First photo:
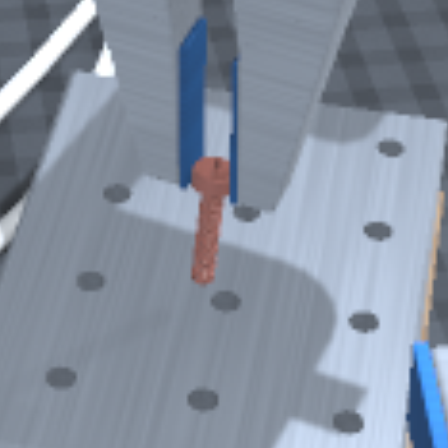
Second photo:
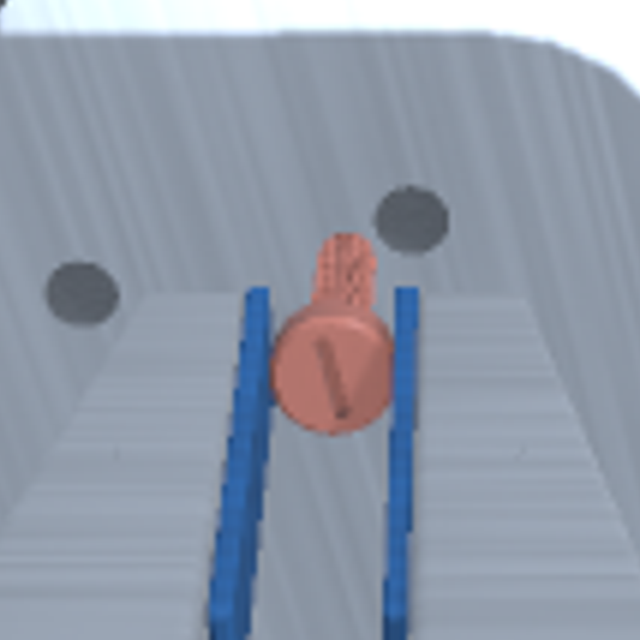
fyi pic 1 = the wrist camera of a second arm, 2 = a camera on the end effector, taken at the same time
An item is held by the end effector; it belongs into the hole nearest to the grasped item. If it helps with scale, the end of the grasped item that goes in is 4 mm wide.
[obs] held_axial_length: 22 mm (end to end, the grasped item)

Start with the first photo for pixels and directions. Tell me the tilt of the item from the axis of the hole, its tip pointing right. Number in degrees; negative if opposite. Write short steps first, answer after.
Tip at [202, 278]
20 mm back along its center line: [214, 179]
If it were straight, that would be at [208, 187]
The difference has a component of 5.8 px right
At about 6.17 px/mm, that's 5.8 / 6.17 = 0.9 mm
Its rear end leans asin(0.9 / 20) = 3° that way, so its tip points left
So: -3

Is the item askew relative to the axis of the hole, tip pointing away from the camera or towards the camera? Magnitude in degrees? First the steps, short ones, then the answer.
If it were straight, the item would be seen about 47° from end-on
It's seen about 54° from end-on
Its rear end leans 54 - 47 = 7° away from the camera, so its tip points towards the camera
So: towards, 7°

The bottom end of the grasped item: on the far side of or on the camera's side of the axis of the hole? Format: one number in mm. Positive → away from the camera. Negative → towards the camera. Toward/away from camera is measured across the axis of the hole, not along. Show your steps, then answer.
The first photo: tip at [202, 278], hole at [226, 301]
The second photo: tip at [347, 259], hole at [411, 221]
Let g be the gap along the axis, d the offset away from the first photo's camera, and s the offset to the right in the first photo
s ≈ -4.3 mm
In the first photo it looks 3.6 mm out along the axis: 0.72 g + 0.69 d + 0.01 s = 3.6
In the second photo it looks 2.7 mm out along the axis: 0.43 g - 0.83 d - 0.35 s = 2.7
Solving: g = 4.3 mm, d = 0.8 mm
So: +0.8
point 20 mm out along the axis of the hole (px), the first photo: [232, 212]
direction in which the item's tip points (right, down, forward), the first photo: [-0.08, 0.77, 0.63]
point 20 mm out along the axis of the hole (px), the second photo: [406, 360]
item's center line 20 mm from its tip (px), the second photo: [334, 365]
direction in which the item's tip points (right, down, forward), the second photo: [0.02, -0.35, 0.94]
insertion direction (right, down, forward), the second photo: [0.02, -0.47, 0.88]
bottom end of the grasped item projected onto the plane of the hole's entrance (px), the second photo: [349, 231]
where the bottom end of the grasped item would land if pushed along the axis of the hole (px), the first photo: [201, 296]

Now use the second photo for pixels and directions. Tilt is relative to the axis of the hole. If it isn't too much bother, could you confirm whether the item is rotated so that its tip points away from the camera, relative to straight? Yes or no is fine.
Yes

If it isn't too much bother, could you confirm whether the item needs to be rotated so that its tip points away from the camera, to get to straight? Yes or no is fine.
No
